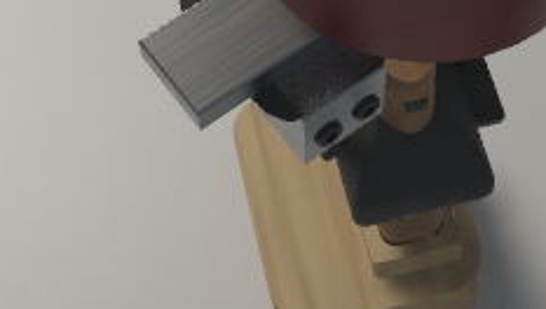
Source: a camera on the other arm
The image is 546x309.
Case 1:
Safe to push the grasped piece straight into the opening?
Yes. It's lined up and straight, so slide it straight in.

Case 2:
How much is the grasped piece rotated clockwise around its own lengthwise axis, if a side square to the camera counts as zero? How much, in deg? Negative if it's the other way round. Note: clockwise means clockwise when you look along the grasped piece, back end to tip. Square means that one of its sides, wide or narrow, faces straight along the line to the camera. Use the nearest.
-13

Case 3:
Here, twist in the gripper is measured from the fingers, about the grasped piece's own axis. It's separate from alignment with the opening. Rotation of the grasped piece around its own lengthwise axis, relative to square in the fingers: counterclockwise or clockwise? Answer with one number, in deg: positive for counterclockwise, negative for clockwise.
-24

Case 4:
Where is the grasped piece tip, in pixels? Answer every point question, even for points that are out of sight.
(399, 190)

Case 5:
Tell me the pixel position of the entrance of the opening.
(400, 190)

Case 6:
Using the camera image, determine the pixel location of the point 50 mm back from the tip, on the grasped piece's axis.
(395, 83)

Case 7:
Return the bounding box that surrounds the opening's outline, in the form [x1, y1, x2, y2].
[355, 134, 446, 249]

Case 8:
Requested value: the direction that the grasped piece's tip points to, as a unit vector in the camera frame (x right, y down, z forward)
[0.02, 0.46, 0.89]

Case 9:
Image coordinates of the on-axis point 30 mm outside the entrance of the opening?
(398, 130)

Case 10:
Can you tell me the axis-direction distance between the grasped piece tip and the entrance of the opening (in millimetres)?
0.2 mm

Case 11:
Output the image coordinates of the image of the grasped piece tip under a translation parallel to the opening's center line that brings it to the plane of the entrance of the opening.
(399, 190)

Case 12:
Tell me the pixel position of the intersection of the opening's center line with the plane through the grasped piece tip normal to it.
(400, 190)
